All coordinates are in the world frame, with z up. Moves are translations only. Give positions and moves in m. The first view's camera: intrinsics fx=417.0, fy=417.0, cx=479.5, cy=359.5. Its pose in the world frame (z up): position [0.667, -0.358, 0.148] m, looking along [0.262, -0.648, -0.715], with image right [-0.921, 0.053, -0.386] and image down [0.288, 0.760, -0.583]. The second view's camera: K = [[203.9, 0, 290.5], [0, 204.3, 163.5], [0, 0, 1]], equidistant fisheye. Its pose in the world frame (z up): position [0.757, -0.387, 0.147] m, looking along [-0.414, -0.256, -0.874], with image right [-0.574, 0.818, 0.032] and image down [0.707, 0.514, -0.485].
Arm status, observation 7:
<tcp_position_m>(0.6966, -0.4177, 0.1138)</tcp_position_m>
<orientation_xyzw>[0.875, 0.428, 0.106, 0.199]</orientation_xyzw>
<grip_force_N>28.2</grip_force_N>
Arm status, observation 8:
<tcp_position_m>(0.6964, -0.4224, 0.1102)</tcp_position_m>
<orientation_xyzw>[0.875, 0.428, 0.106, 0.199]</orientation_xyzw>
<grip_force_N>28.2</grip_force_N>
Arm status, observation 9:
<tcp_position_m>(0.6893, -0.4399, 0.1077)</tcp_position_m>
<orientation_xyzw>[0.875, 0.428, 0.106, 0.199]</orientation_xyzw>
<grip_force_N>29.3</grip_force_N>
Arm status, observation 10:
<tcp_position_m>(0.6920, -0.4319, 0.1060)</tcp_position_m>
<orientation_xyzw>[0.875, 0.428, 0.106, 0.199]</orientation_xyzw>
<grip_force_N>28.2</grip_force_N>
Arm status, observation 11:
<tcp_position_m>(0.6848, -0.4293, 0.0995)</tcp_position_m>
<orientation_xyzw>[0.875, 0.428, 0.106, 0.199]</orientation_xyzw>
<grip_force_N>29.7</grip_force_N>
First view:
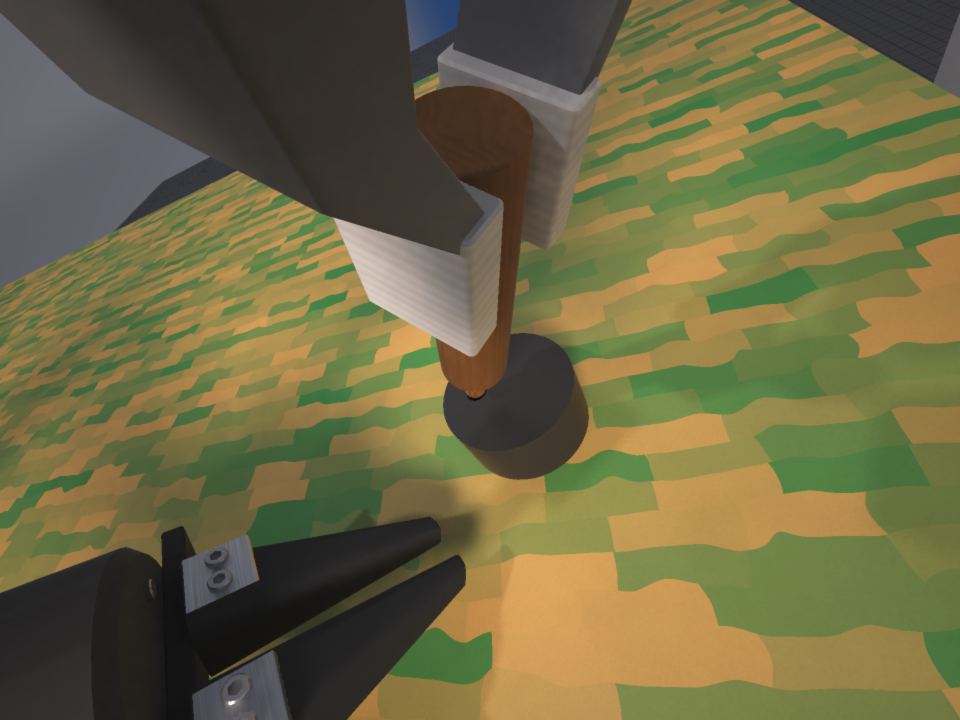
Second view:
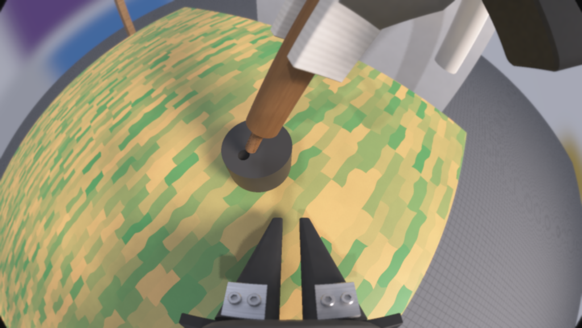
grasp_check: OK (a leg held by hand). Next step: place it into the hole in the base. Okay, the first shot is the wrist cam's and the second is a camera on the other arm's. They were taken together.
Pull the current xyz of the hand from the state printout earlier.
(0.6848, -0.4293, 0.0995)
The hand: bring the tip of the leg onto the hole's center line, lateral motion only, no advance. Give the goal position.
(0.6877, -0.4349, 0.0995)
